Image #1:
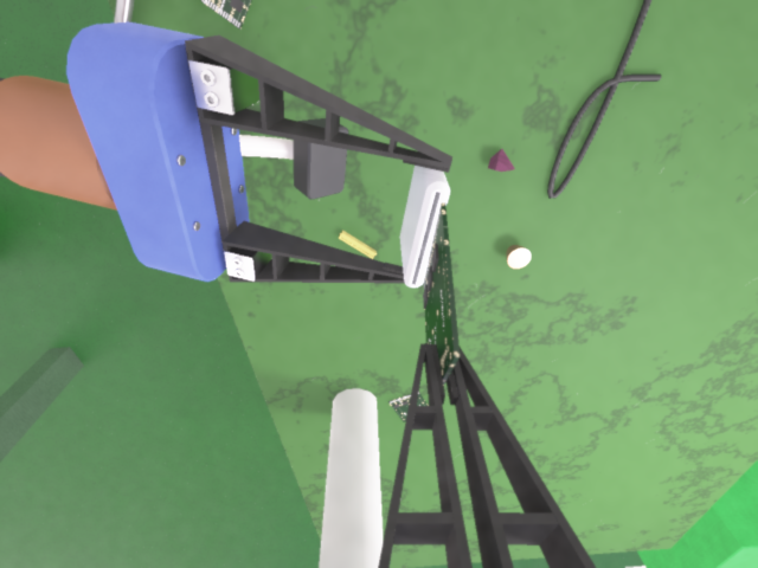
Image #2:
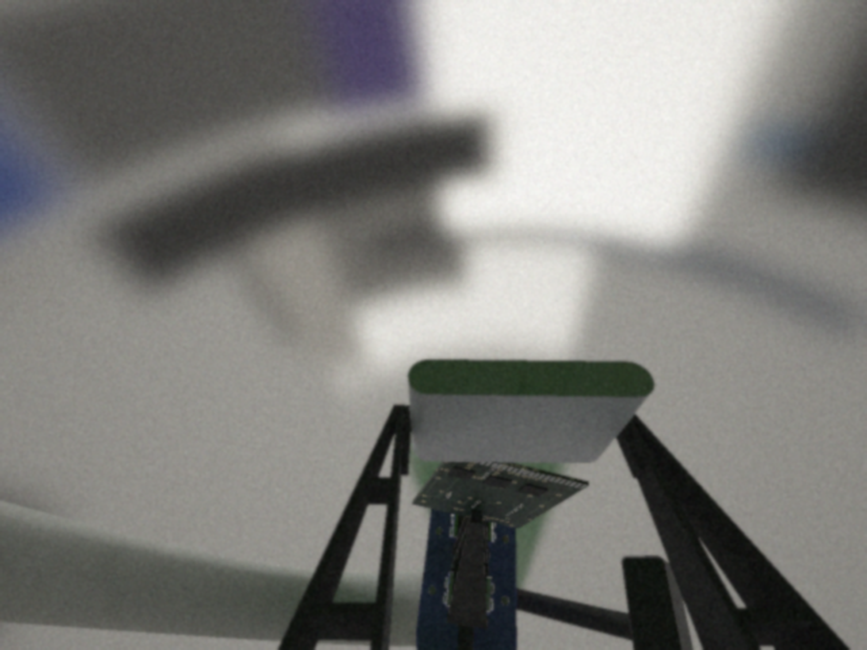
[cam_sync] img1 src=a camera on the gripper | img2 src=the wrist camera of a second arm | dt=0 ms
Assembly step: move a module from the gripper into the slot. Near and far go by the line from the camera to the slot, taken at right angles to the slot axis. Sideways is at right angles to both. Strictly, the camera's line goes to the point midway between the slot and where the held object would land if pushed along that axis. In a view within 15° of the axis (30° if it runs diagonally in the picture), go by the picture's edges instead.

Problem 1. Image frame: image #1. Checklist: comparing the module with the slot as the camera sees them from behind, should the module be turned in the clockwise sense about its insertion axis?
Yes
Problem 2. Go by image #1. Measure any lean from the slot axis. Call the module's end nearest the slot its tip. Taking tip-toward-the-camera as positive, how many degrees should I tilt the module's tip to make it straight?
-14 degrees
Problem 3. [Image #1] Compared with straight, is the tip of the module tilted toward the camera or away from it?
The tip is tilted 14° toward the camera.
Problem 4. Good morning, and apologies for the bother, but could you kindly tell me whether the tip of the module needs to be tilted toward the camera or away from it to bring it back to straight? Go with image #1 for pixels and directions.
Away
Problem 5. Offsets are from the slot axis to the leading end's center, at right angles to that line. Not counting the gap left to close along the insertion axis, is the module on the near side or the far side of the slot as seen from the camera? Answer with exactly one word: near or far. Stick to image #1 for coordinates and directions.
near
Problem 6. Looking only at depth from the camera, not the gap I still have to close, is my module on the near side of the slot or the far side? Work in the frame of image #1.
It's on the near side.
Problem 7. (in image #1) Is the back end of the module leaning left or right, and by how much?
Left, 7°
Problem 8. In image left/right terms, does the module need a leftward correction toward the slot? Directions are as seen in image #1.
Yes
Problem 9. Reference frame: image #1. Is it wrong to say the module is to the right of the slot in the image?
No
